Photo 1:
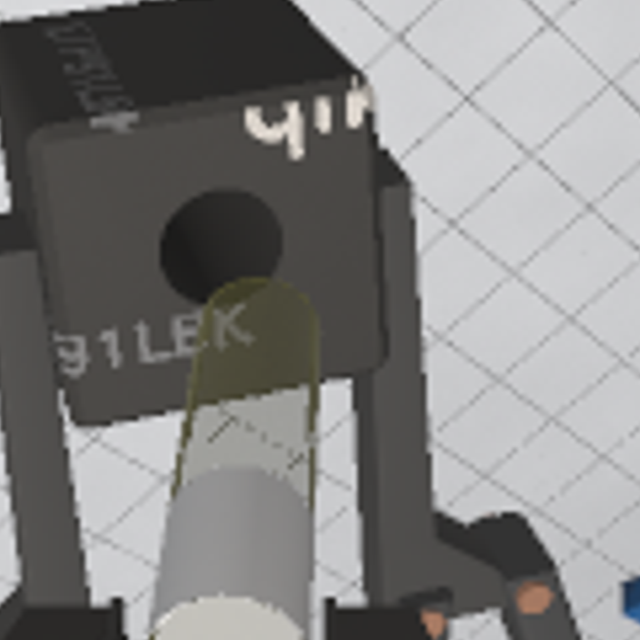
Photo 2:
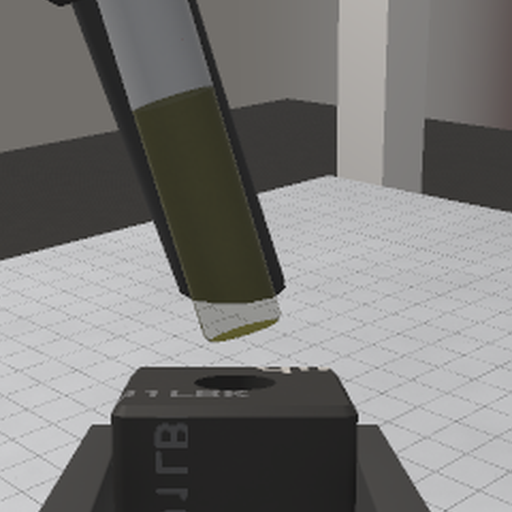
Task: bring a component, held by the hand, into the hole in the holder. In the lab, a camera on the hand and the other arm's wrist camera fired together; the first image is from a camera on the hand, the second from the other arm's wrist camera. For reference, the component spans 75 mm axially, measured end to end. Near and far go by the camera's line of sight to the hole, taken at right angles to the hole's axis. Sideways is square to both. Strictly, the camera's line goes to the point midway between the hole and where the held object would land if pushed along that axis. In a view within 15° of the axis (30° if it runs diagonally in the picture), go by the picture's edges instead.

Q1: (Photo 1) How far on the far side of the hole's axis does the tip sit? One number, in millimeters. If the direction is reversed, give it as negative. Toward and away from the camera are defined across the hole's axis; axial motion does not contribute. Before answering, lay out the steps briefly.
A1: Photo 1: tip at [260, 328], hole at [221, 248]
Photo 2: tip at [243, 330], hole at [235, 382]
Let g be the gap along the axis, d the offset away from photo 1's camera, and s the offset to the right in photo 1
s ≈ -0.8 mm
In photo 1 it looks 9.3 mm out along the axis: 0.45 g + 0.89 d = 9.3
In photo 2 it looks 8.3 mm out along the axis: 0.98 g - 0.18 d + 0.07 s = 8.3
Solving: g = 9.6 mm, d = 5.6 mm
Answer: +5.6
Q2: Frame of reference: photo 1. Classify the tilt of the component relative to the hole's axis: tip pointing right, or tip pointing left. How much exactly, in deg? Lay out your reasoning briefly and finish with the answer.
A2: Tip at [260, 328]
50 mm back along its center line: [231, 619]
If it were straight, that would be at [413, 594]
The difference has a component of 169.4 px left
At about 12.45 px/mm, that's 169.4 / 12.45 = 13.6 mm
Its back end leans asin(13.6 / 50) = 16° that way, so its tip points right
Answer: right, 16 deg
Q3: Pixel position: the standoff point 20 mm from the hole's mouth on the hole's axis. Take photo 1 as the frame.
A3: [268, 328]
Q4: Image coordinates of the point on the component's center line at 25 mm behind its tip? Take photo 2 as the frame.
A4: [196, 177]
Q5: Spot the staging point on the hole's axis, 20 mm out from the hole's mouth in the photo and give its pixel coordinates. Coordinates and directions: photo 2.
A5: [235, 261]
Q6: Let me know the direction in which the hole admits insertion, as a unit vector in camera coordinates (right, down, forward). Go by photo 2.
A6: [0.00, 0.98, 0.21]
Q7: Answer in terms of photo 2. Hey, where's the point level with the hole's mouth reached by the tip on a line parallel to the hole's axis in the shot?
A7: [243, 388]
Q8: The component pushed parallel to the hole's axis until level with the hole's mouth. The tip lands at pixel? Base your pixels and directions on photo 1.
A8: [238, 291]
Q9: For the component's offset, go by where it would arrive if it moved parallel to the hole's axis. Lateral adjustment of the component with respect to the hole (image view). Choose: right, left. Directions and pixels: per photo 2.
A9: Left
